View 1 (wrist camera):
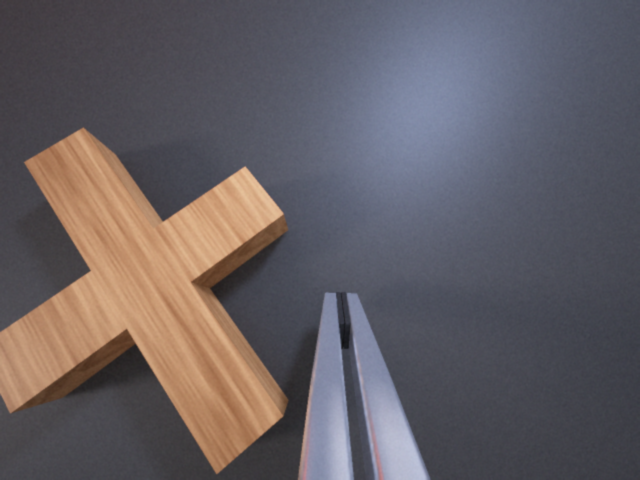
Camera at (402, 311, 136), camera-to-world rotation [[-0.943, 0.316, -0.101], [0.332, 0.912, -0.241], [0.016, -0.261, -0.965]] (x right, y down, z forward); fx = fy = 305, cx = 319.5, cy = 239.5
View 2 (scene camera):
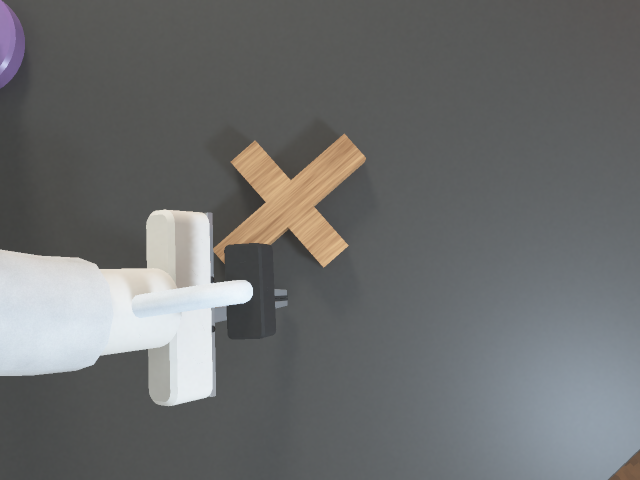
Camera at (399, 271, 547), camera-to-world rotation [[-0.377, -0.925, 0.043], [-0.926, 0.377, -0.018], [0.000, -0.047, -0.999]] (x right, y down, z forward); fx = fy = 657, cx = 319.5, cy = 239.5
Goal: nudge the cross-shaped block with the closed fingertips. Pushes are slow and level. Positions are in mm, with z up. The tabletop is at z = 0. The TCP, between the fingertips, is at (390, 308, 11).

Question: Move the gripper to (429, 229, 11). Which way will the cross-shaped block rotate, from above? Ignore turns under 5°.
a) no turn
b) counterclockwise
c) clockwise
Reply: b

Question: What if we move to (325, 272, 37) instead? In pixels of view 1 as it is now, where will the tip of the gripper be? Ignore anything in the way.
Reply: (476, 148)

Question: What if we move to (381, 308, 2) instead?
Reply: (359, 297)

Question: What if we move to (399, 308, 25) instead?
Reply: (320, 309)

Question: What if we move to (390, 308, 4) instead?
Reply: (338, 304)
